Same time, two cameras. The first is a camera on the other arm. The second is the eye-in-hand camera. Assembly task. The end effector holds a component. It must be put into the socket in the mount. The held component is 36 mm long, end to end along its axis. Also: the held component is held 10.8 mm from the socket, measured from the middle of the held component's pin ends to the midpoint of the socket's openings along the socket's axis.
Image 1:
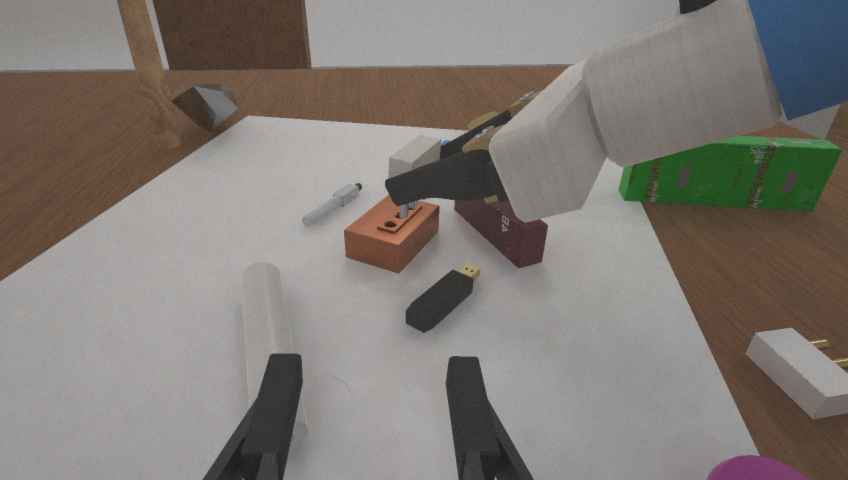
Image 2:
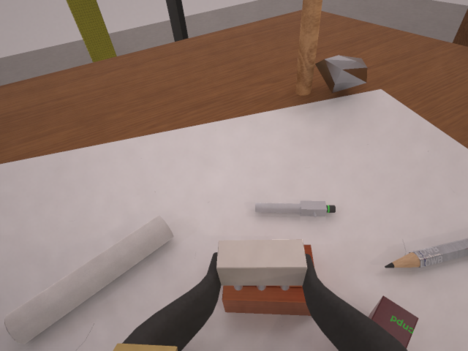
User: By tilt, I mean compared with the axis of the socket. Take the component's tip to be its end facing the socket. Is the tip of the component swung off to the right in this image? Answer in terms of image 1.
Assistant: No.

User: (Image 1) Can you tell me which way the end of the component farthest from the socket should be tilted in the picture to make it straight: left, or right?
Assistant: Left

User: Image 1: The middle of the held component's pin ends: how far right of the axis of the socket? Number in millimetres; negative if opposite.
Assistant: 7

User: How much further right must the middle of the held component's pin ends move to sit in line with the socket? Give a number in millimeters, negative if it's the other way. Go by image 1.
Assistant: -7

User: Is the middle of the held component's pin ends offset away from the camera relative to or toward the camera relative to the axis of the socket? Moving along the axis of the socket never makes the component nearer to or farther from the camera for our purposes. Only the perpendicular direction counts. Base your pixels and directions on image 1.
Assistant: toward

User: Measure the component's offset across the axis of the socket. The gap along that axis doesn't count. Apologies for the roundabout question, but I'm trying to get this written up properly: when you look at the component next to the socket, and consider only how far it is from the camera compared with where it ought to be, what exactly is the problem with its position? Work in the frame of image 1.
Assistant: It's too close to the camera

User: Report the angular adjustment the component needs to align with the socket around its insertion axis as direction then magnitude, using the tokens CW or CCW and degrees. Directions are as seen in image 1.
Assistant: CW 1.8

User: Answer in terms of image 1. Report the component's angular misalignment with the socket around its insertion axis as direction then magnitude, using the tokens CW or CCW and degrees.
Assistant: CCW 1.8
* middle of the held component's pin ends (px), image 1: (413, 206)
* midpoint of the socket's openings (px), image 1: (400, 215)
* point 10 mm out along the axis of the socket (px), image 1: (400, 200)
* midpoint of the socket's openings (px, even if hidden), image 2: (270, 275)
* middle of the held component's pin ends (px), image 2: (261, 285)
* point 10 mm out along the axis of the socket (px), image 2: (270, 267)
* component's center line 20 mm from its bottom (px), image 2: (261, 269)
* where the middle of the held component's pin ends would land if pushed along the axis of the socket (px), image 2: (261, 294)
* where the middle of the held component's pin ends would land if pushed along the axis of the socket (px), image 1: (413, 223)
